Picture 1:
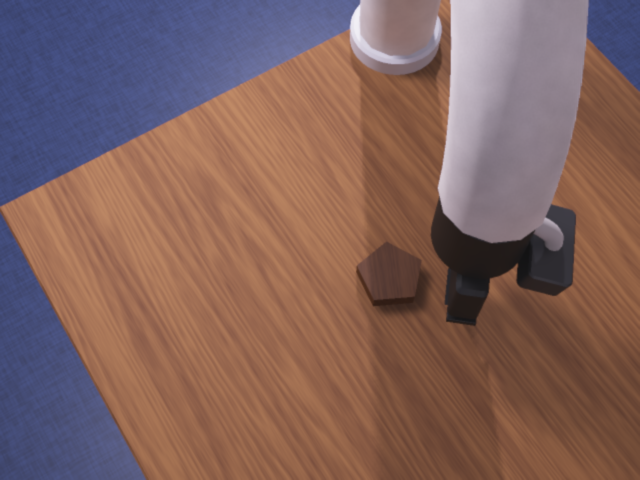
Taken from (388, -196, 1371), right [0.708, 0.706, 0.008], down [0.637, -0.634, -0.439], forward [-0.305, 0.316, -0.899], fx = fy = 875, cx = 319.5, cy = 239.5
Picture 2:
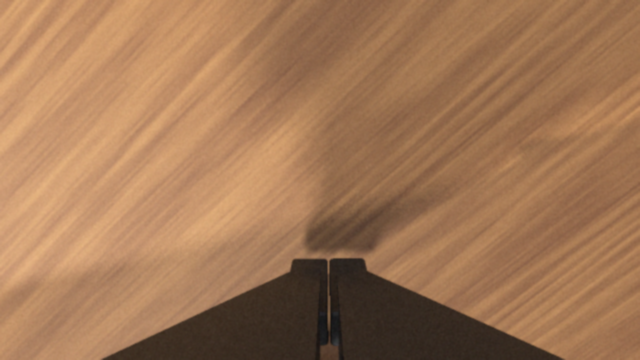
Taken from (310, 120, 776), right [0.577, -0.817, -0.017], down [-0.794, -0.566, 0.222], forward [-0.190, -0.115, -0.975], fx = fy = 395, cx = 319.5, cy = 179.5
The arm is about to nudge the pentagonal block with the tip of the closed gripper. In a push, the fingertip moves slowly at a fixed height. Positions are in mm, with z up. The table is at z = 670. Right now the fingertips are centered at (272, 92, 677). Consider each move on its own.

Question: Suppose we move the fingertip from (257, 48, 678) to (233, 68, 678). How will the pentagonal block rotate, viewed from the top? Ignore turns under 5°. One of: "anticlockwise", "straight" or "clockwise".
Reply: anticlockwise

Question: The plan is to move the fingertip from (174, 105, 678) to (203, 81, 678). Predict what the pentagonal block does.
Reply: It slides along with almost no turn.

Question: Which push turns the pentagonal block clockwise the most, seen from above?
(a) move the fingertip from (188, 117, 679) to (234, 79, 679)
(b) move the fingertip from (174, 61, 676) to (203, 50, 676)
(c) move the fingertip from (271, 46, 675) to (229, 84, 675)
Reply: (a)

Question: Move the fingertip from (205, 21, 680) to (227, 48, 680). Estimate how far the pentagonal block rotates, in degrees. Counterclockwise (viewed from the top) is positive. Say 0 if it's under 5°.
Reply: 16

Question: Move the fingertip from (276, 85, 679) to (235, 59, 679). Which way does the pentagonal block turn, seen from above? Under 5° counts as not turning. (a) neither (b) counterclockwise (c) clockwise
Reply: c

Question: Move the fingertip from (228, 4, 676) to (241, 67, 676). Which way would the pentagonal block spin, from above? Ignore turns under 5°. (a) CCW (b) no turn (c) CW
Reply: a

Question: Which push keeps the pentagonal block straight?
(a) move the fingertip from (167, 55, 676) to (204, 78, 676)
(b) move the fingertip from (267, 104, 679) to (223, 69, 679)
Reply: (b)
